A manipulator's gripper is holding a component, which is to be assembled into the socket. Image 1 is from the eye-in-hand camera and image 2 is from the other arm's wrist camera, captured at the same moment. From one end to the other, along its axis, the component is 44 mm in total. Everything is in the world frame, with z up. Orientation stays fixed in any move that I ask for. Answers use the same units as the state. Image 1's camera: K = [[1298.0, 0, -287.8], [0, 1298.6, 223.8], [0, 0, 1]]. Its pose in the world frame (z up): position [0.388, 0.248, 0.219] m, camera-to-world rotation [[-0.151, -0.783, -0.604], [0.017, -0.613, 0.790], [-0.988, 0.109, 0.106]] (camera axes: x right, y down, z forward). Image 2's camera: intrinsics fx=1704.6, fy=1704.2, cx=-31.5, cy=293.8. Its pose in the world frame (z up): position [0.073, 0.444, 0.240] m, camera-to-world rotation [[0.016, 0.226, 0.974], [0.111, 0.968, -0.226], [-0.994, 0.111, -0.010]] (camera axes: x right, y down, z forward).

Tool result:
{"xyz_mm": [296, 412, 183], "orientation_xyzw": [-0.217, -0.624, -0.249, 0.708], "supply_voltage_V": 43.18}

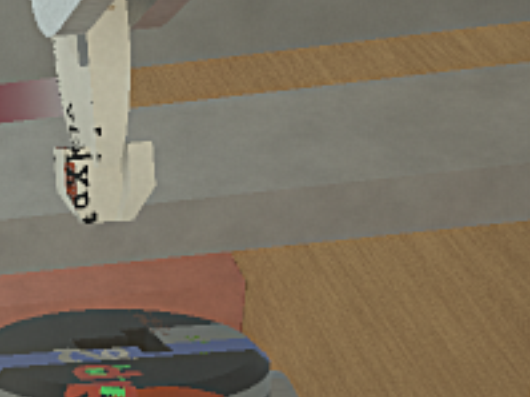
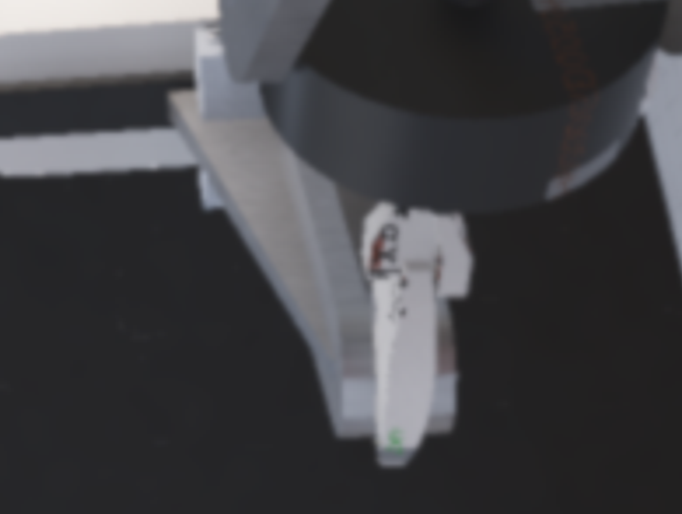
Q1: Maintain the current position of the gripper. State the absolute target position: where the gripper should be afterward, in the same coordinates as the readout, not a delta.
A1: [296, 412, 183]
